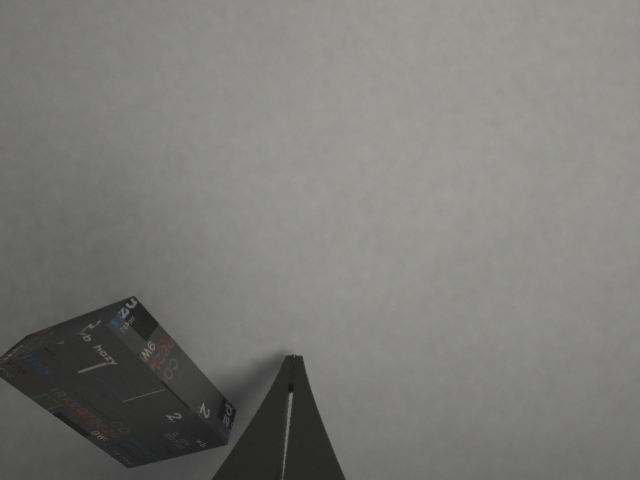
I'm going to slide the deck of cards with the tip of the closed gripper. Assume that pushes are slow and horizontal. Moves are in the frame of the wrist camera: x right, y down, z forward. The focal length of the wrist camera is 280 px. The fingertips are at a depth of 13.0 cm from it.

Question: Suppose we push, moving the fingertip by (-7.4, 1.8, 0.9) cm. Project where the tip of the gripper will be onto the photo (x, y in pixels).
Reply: (148, 387)

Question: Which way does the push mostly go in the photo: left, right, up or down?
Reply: left

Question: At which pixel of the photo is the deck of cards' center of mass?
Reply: (130, 392)

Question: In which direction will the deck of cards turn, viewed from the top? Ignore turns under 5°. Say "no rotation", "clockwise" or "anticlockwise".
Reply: no rotation

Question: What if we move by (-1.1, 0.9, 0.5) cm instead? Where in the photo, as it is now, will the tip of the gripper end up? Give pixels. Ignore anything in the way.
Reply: (273, 371)

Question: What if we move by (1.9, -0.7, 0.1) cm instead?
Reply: (334, 342)
